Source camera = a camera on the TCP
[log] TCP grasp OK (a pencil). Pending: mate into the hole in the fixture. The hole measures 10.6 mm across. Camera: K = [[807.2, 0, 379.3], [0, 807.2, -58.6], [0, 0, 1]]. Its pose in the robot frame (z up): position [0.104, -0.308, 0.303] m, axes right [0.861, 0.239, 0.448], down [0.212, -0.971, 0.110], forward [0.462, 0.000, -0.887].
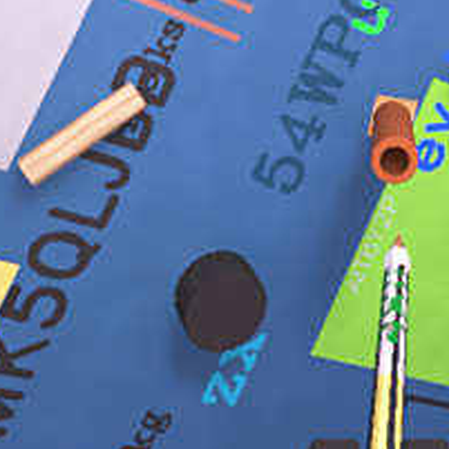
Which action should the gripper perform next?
Swing the pencil's rear end 3° right and 4° toward the camera, pivoting on its leading end. Shift the pencil 13.1 mm toward the camera. Then push it straight in.

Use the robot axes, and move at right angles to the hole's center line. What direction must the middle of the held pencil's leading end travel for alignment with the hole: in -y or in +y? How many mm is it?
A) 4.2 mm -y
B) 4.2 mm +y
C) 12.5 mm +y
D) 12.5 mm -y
C

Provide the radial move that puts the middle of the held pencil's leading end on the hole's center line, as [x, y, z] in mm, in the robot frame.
[-3.4, 12.5, -1.7]

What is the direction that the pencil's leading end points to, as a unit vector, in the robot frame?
[0.49, 0.08, -0.87]

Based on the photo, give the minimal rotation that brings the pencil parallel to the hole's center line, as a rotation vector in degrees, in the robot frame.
[-4, 2, -2]
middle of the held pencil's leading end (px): [399, 234]
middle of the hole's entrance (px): [394, 160]
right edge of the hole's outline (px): [409, 159]
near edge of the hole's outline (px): [393, 145]
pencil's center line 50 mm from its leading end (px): [393, 322]
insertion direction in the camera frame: [0.00, 0.00, 1.00]
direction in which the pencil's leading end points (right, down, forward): [0.05, -0.07, 1.00]
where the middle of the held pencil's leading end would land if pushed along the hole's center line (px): [396, 198]
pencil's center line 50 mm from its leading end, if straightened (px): [404, 308]
